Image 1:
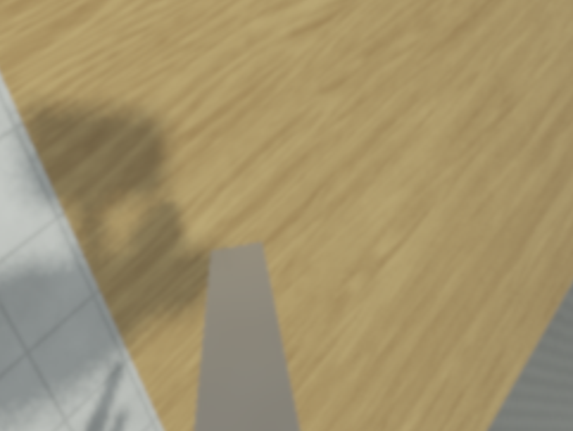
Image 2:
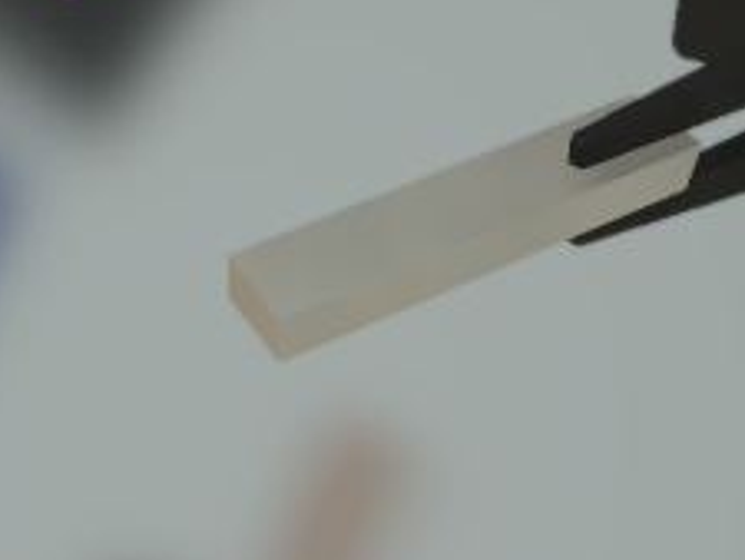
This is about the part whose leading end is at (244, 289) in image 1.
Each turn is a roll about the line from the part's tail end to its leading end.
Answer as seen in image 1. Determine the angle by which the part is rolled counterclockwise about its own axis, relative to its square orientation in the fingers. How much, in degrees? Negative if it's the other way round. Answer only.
10
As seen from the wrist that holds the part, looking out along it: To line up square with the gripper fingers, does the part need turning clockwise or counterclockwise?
clockwise
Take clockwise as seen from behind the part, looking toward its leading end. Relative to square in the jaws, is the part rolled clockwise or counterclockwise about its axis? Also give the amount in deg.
counterclockwise, 10°
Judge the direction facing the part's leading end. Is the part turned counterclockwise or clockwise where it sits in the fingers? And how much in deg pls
clockwise, 10°
